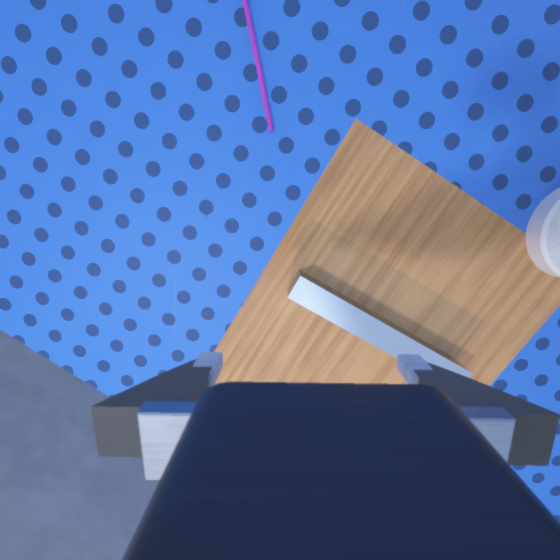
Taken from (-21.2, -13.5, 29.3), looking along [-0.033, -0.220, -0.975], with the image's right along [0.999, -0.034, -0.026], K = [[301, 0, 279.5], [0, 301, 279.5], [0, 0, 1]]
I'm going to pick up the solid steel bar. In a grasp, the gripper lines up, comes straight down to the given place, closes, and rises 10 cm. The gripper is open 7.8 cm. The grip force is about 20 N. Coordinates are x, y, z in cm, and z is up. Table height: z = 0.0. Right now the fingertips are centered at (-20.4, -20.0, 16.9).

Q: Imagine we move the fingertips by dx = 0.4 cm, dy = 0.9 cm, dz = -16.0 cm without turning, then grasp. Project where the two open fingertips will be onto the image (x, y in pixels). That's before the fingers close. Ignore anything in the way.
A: (260, 271) and (342, 271)

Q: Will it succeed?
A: No
